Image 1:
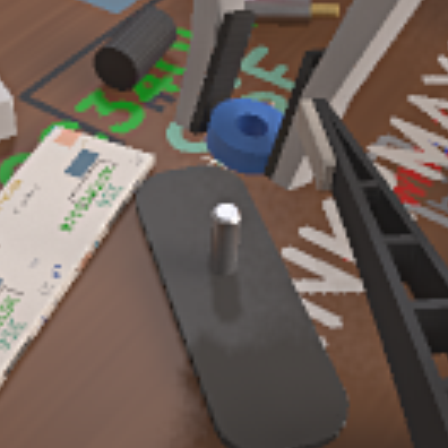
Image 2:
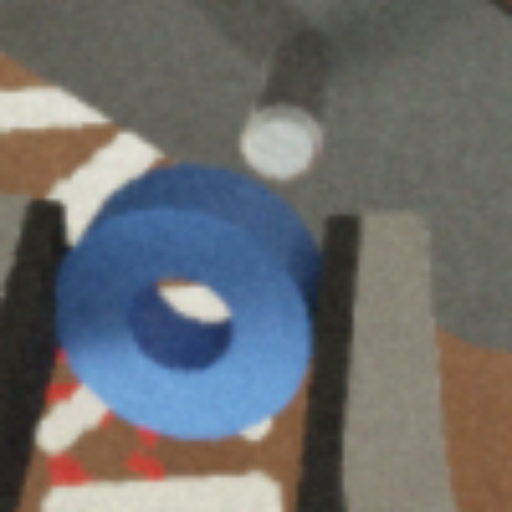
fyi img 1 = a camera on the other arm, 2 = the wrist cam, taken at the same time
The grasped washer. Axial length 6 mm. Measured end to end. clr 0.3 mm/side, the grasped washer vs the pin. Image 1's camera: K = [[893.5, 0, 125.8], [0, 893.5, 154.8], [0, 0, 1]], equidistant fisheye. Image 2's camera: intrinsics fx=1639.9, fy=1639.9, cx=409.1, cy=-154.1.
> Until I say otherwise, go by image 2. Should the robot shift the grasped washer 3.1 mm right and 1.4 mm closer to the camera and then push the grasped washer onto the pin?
Not yet. Swing the grasped washer's back end 6° right and 7° closer to the camera, pivoting on its leading end. Then make that move, and slide it straight on.

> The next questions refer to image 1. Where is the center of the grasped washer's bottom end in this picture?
(245, 146)

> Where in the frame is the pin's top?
(226, 211)

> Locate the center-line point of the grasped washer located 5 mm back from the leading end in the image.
(250, 129)

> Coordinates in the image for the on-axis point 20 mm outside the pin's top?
(231, 146)

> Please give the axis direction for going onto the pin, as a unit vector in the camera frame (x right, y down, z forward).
[0.02, 0.75, 0.66]

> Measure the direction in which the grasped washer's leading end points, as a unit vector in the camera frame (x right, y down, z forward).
[-0.13, 0.73, 0.67]

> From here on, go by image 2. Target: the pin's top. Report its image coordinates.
(281, 147)

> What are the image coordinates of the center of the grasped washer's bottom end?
(204, 275)

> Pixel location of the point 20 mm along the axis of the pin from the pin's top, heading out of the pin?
(254, 258)

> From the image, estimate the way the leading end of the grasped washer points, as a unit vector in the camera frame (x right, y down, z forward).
[0.15, -0.30, 0.94]

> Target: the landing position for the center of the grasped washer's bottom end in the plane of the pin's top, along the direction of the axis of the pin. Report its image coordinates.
(241, 153)

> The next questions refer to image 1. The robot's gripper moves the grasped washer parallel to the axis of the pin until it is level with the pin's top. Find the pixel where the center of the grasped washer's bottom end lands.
(239, 216)
